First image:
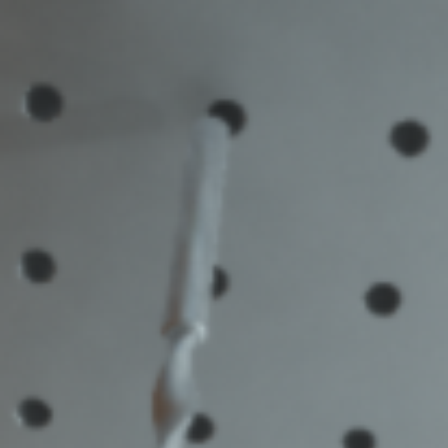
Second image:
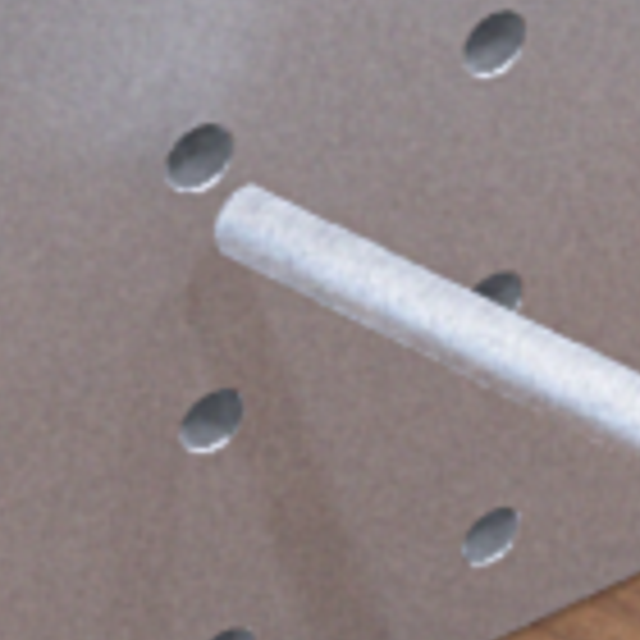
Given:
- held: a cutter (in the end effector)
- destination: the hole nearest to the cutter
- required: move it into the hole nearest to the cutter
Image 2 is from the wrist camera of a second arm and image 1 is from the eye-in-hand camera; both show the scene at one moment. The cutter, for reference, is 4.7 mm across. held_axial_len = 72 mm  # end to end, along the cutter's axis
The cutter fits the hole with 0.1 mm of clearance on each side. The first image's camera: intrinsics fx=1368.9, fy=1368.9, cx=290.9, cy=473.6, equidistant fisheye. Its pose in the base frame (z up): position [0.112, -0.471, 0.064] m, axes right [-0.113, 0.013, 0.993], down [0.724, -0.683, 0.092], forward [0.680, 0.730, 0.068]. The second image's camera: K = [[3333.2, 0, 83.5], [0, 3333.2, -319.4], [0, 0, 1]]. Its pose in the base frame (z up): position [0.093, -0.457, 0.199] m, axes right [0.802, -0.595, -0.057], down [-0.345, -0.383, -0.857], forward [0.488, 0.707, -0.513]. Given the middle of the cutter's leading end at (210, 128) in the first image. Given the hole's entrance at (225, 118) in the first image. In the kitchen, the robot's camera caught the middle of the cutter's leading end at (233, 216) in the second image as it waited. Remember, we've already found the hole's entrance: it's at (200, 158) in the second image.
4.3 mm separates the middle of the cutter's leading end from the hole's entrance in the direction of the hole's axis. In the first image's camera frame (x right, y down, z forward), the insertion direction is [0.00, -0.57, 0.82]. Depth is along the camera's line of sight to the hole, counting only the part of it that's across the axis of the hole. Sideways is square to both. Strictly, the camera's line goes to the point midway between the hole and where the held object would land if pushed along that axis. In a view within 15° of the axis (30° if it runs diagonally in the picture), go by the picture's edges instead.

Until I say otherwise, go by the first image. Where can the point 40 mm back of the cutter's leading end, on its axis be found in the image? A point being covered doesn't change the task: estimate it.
(176, 393)
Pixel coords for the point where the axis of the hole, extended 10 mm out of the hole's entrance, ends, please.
(222, 147)
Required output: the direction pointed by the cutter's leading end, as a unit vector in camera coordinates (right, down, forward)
[0.05, -0.83, 0.56]
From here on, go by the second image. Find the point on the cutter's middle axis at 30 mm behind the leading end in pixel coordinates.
(638, 419)
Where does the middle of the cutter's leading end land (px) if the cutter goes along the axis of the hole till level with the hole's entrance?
(200, 179)
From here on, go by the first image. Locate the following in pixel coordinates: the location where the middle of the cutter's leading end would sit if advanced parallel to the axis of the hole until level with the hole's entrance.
(211, 116)
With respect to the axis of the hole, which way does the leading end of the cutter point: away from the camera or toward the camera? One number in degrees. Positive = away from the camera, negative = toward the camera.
-22
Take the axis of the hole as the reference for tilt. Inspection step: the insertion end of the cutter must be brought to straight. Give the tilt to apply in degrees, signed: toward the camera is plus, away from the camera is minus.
-22°
